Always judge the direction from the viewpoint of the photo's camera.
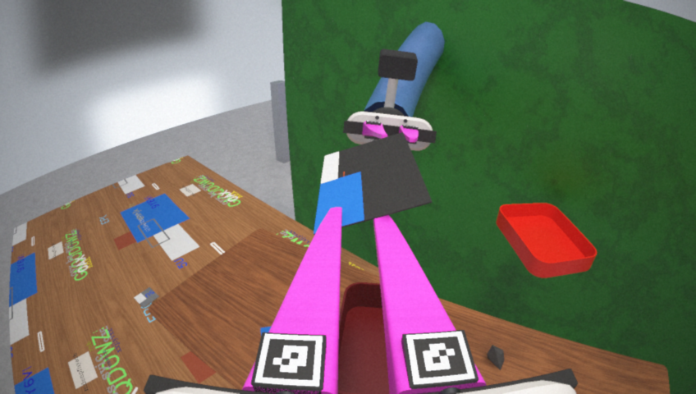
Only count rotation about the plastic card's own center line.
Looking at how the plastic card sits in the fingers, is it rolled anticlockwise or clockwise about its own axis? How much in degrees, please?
19° anticlockwise
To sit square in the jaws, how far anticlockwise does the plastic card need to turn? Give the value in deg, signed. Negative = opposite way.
-19
